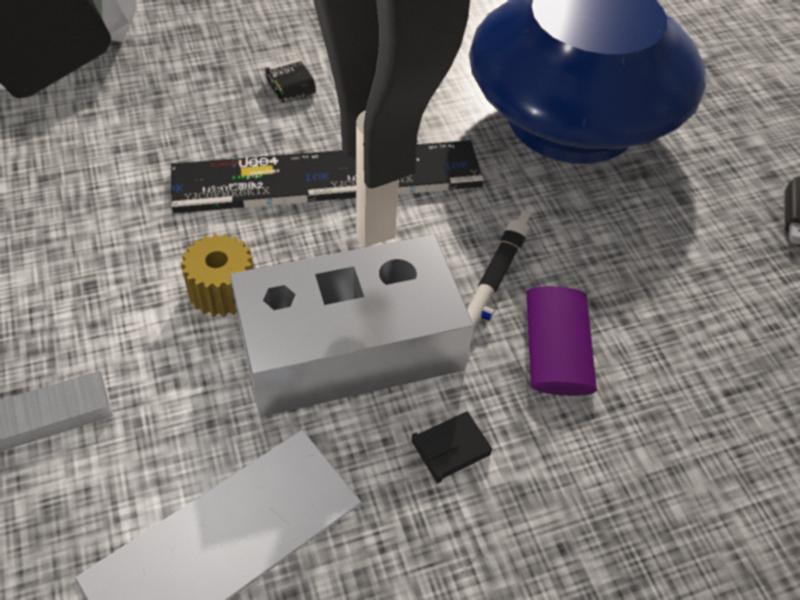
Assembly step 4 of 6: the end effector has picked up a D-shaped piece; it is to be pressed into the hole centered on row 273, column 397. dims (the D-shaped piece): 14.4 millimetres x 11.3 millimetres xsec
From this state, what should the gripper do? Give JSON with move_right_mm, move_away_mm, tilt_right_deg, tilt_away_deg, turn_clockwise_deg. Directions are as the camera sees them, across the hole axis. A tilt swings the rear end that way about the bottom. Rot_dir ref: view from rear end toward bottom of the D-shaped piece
{"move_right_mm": 8.9, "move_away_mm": -0.5, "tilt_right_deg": 0, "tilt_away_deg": 2, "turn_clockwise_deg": 5}
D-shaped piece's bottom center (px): (376, 234)
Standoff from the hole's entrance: 21 mm
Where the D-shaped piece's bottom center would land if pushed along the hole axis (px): (374, 271)
